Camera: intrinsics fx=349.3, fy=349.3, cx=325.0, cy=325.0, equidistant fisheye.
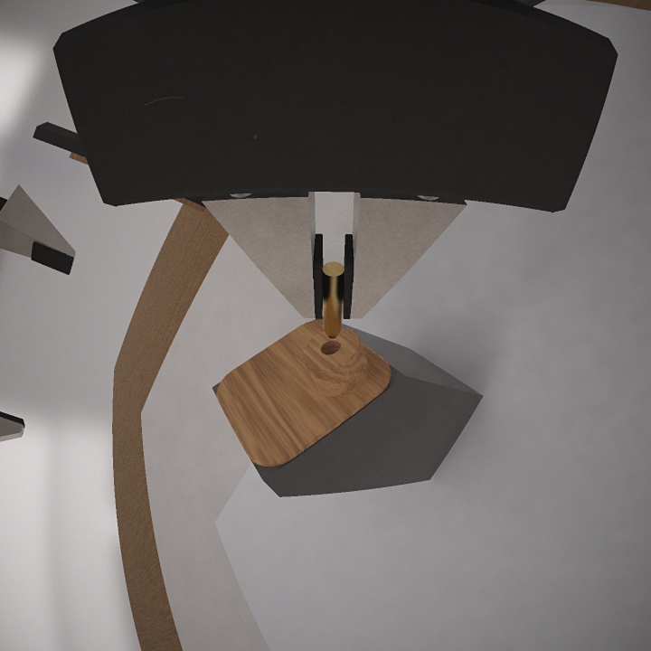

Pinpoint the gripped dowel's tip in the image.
(332, 334)

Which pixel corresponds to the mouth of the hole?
(330, 347)

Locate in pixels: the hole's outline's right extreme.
(340, 343)

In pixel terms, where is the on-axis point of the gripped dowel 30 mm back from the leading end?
(333, 270)

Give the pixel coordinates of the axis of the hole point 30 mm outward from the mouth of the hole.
(302, 277)

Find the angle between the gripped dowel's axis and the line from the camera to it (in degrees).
37.4°

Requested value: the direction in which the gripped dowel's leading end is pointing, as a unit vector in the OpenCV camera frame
[0.01, 0.63, 0.78]

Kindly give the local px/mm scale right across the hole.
2.8

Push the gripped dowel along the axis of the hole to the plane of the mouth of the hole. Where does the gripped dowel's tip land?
(336, 345)

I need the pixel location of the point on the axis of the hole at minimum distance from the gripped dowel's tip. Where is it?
(326, 336)

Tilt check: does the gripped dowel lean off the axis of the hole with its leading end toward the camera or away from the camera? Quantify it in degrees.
Away, 17.1°

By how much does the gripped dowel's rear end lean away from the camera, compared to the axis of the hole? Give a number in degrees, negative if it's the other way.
-17.1

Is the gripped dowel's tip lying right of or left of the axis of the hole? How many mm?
Right, 2.2 mm

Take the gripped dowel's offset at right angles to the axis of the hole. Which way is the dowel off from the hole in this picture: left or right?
right

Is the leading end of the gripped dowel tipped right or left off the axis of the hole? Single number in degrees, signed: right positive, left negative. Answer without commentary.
-13.1

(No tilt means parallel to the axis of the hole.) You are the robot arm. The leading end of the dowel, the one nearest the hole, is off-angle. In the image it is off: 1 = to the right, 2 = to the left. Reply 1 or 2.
2
